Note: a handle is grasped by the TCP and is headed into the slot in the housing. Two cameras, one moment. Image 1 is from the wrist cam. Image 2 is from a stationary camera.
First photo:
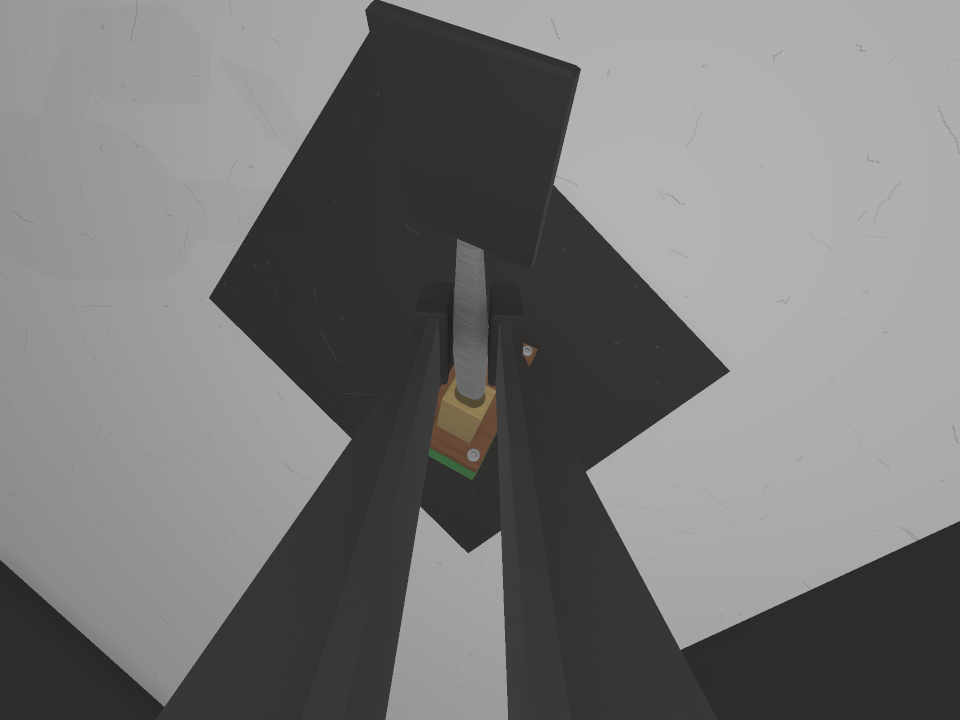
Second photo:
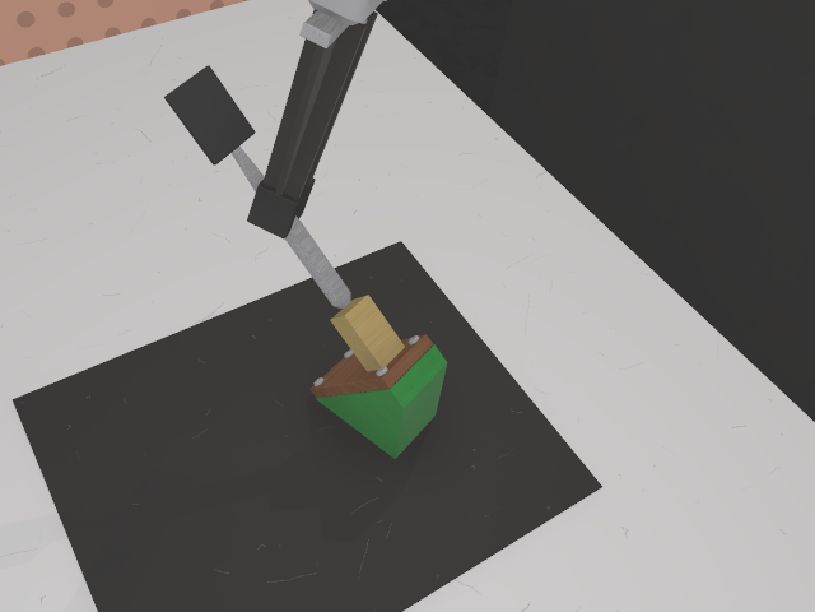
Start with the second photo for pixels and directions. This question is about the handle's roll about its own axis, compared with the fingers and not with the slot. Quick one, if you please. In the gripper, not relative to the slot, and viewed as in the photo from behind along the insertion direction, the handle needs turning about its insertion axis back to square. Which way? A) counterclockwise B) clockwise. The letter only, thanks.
A
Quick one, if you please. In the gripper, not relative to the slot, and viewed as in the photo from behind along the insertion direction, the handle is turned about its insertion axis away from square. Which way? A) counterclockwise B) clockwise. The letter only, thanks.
B
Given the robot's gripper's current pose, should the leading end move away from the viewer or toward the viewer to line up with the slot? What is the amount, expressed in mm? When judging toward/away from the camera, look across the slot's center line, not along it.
0 mm
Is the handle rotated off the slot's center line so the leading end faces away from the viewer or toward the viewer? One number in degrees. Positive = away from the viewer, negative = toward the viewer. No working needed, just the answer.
10.2
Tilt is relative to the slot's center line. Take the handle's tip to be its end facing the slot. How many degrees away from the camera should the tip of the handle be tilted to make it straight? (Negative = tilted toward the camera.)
-10.2°
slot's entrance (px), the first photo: (470, 394)
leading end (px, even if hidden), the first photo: (470, 390)
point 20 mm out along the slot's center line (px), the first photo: (476, 375)
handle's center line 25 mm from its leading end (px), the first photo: (470, 370)
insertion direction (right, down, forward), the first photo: [-0.17, 0.47, 0.87]
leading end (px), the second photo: (345, 304)
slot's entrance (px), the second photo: (349, 307)
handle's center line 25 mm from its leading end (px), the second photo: (320, 269)
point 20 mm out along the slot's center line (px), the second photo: (328, 278)
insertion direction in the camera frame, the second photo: [0.55, 0.80, 0.23]
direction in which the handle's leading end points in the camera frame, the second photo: [0.51, 0.76, 0.40]
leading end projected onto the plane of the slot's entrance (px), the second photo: (348, 307)
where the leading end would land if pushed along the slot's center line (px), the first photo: (470, 392)
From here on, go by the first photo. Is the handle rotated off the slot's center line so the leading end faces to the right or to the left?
right
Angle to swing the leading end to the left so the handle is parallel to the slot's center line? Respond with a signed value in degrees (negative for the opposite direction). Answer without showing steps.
6.3
